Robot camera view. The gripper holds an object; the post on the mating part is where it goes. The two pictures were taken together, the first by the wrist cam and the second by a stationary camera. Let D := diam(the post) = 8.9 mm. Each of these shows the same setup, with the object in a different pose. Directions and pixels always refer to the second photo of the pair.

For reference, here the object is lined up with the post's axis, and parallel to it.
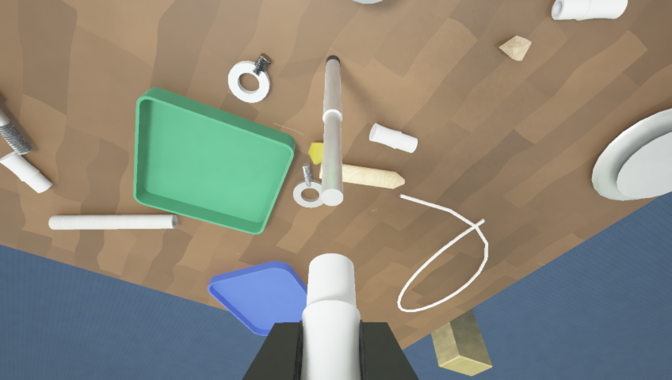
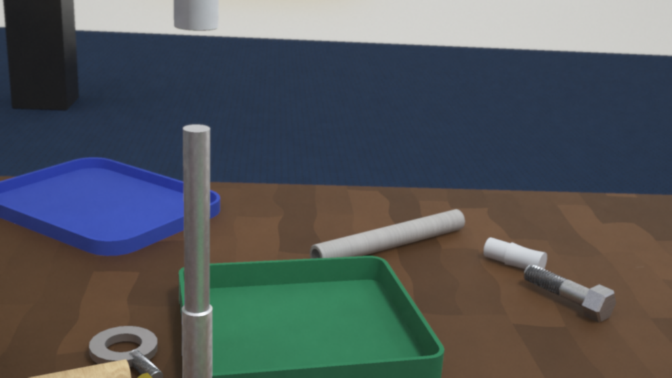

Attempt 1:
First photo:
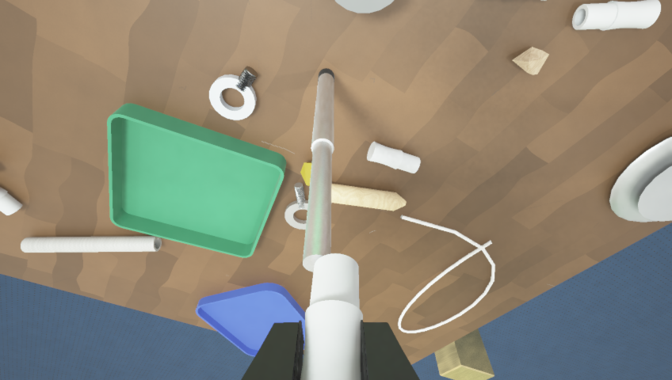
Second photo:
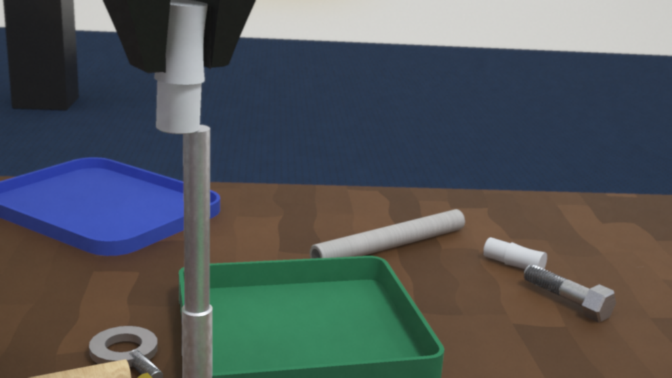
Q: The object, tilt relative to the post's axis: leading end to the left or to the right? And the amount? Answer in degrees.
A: left, 2.5°

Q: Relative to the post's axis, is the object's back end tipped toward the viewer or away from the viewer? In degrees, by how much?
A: away, 1.0°

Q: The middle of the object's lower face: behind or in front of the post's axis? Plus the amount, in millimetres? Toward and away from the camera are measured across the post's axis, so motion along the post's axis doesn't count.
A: in front, 1.7 mm

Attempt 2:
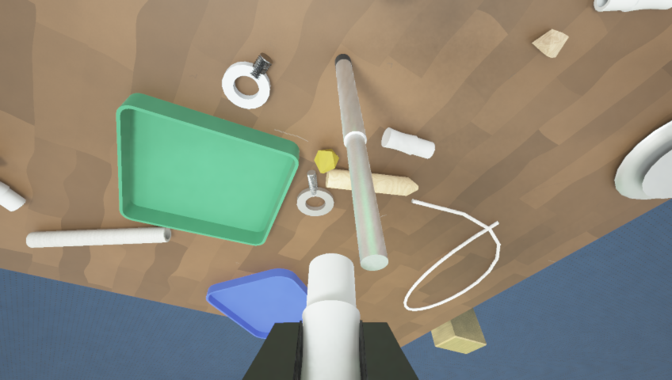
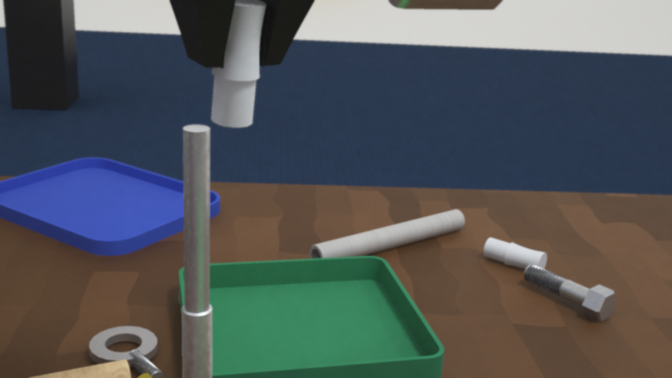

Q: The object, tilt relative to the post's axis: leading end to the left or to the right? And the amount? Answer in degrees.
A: left, 3.8°

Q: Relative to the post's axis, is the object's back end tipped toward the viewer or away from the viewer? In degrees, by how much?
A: toward, 2.1°

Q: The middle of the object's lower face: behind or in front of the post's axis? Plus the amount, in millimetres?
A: behind, 6.8 mm
